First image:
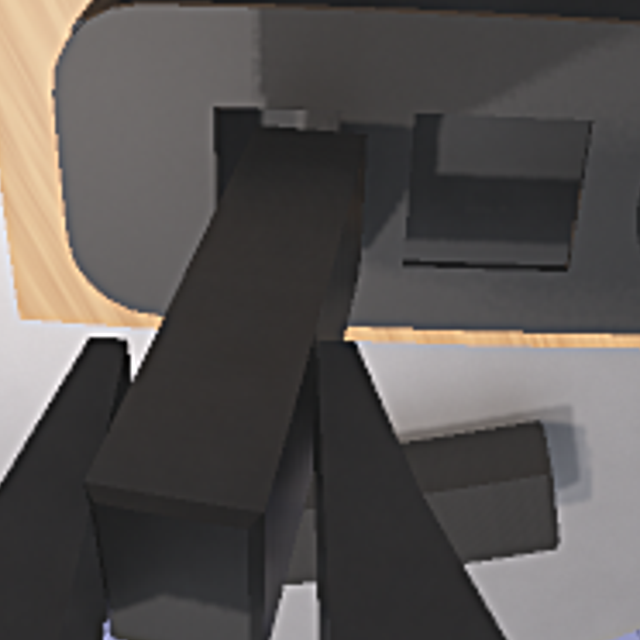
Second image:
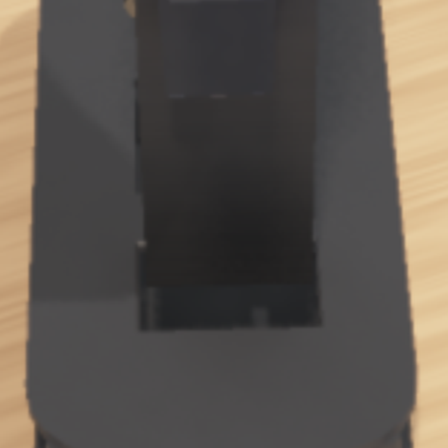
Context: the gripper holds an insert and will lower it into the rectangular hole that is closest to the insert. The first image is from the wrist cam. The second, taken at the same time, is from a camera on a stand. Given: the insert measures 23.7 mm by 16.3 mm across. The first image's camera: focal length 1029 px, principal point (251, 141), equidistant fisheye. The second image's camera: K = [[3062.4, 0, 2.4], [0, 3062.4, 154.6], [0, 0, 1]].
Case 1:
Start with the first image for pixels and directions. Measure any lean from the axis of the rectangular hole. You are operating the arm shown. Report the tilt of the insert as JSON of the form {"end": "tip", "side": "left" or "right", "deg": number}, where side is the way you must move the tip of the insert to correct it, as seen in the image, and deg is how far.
{"end": "tip", "side": "left", "deg": 6}

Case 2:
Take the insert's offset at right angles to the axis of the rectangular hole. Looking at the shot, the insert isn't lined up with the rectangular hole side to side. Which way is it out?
Right

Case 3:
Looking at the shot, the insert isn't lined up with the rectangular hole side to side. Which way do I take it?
Left

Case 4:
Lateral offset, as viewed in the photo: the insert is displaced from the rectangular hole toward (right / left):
Right
